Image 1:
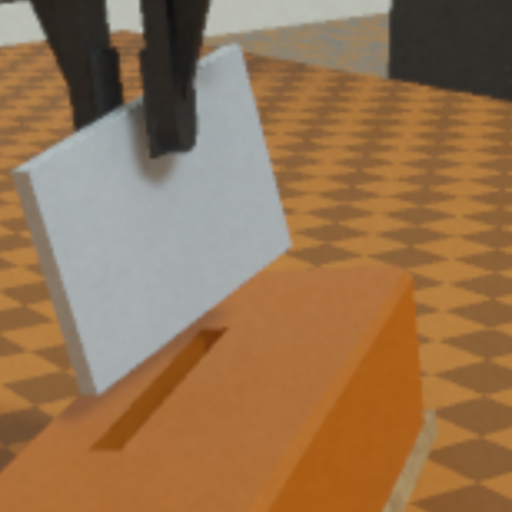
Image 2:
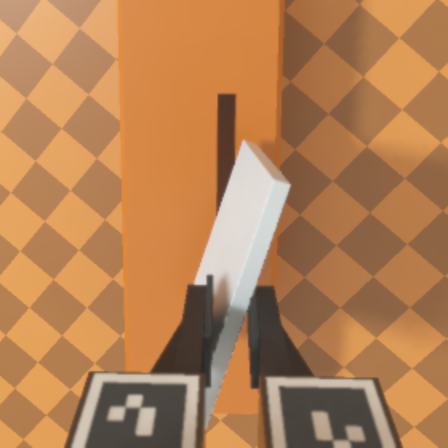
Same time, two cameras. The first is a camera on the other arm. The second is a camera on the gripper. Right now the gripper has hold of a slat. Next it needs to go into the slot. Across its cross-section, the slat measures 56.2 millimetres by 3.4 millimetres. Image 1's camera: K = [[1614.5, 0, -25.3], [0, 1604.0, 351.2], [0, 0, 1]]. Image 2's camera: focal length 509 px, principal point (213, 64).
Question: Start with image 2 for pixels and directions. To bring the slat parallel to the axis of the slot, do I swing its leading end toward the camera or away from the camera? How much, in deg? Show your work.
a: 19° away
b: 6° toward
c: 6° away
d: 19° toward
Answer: If it were straight, the slat would be seen about 29° from end-on
It's seen about 23° from end-on
Its rear end leans 29 - 23 = 6° toward the camera, so its leading end points away from the camera
=> b
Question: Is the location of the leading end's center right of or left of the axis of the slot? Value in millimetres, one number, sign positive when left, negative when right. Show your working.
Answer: Leading end at (213, 246), slot at (225, 199)
Gap along the axis ≈ 8.3 mm
Pushed straight in, it lands at (214, 230)
Its miss has a component of 10.8 px left
Scale that way ≈ 3.72 px/mm
Offset = 10.8 / 3.72 = 2.9 mm
=> 2.9
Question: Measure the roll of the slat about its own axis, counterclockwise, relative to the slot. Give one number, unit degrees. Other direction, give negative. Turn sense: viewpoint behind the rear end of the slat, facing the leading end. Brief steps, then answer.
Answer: Across its leading end, its midline runs from (207, 244) to (219, 247)
Matched to the slot, that would run from (206, 246) to (220, 245)
So it's rolled about 19° clockwise
=> -19
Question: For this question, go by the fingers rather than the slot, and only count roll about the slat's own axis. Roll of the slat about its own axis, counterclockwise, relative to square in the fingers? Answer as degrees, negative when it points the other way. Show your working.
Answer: Across its leading end, its midline runs from (207, 244) to (219, 247)
Square in the fingers, that would run from (206, 246) to (220, 245)
So it's rolled about 18° clockwise
=> -18
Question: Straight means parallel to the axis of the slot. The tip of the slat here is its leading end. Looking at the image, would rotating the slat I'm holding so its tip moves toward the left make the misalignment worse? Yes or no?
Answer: Yes
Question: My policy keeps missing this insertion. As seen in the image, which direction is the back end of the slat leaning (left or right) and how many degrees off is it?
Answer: Right, 6 degrees
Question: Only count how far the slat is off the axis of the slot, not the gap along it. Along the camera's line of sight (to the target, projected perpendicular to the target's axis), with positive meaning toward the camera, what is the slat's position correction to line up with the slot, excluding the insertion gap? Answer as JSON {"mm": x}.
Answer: {"mm": 9.0}
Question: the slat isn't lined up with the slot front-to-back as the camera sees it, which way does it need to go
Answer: forward, toward the camera
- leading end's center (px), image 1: (193, 316)
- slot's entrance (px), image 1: (165, 383)
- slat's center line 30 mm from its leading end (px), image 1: (144, 143)
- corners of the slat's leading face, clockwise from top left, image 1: (81, 395), (275, 247), (292, 246), (98, 396)
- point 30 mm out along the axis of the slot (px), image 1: (141, 201)
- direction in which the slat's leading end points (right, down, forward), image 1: [0.30, 0.90, 0.33]
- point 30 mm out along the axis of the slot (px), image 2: (226, 259)
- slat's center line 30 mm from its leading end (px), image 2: (227, 308)
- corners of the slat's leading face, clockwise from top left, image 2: (243, 139), (255, 143), (184, 351), (171, 347)
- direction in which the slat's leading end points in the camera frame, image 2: [-0.09, -0.05, 0.99]
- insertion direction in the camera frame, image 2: [0.02, -0.16, 0.99]
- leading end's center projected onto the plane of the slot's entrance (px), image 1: (199, 364)
